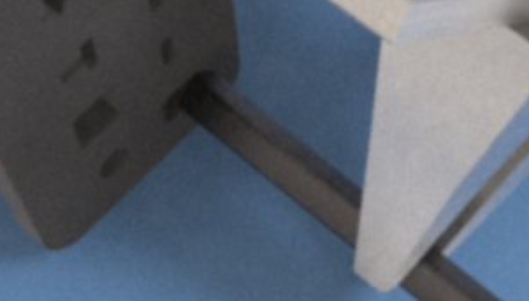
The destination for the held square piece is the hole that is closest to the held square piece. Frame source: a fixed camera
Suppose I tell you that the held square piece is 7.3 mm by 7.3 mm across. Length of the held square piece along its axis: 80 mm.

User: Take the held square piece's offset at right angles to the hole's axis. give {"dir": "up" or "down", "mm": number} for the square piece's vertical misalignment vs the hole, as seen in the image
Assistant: {"dir": "up", "mm": 3.5}
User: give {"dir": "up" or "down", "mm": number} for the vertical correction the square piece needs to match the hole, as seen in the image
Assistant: {"dir": "down", "mm": 3.5}
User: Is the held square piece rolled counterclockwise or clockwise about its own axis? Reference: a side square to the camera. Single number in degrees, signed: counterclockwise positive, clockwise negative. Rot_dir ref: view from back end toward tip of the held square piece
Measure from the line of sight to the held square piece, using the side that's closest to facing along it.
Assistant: 28
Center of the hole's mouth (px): [178, 100]
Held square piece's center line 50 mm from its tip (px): [411, 261]
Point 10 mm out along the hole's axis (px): [219, 135]
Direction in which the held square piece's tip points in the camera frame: [-0.75, -0.63, 0.18]
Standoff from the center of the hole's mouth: 1.1 mm
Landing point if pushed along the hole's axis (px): [190, 84]
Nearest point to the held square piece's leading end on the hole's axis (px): [183, 104]
